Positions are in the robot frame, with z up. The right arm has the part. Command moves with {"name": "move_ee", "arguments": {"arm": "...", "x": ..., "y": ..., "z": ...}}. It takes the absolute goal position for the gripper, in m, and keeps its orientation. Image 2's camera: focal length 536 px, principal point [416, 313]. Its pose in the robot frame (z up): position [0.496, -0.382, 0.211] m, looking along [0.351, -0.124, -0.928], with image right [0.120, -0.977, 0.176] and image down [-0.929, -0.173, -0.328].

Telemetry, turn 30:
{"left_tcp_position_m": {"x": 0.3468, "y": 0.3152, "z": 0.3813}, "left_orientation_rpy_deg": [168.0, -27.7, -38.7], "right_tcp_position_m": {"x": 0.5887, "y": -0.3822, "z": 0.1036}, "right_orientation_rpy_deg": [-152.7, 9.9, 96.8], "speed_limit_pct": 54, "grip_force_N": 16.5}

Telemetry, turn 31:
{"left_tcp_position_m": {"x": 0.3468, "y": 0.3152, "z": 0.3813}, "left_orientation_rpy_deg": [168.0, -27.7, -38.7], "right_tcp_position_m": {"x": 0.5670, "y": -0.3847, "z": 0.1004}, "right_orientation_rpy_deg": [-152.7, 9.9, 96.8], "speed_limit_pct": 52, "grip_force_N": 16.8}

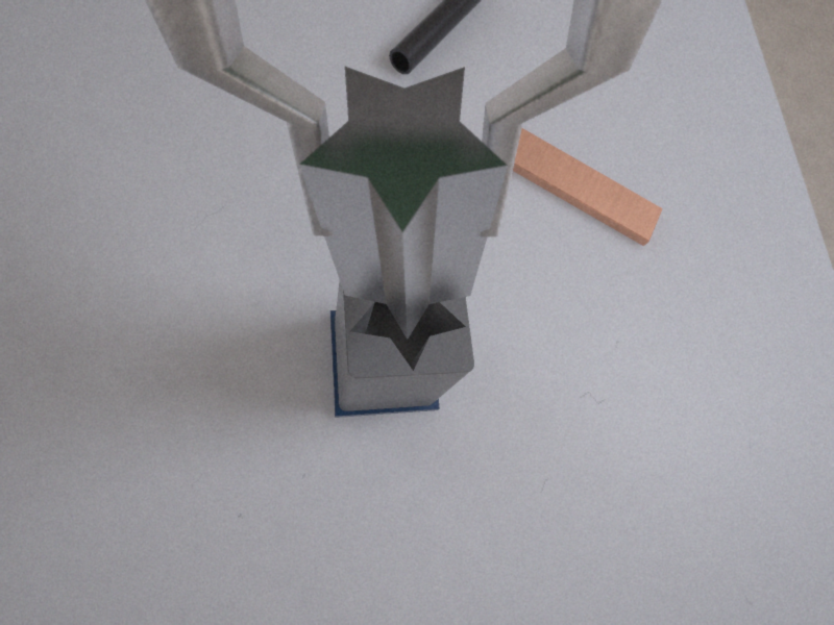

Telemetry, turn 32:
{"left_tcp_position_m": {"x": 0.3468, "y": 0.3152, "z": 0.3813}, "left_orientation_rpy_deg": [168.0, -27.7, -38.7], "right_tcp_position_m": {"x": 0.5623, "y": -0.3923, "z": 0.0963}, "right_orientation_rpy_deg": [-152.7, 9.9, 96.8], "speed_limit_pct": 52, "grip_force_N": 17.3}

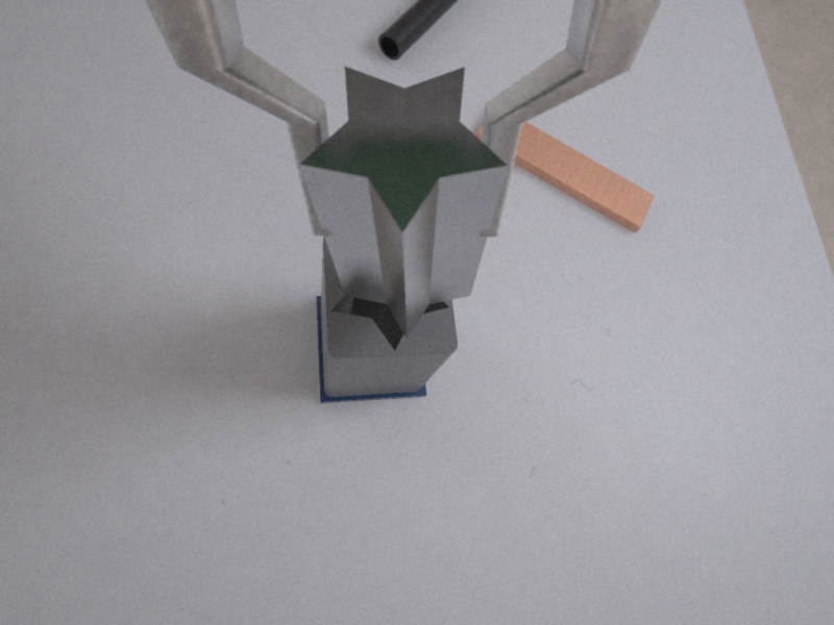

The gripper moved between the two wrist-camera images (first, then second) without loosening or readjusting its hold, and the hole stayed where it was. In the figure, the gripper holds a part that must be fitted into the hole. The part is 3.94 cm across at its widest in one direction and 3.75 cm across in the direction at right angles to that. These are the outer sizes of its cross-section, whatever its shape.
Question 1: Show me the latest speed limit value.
52%
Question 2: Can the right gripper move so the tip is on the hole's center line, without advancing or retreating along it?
{"name": "move_ee", "arguments": {"arm": "right", "x": 0.5646, "y": -0.3888, "z": 0.0963}}
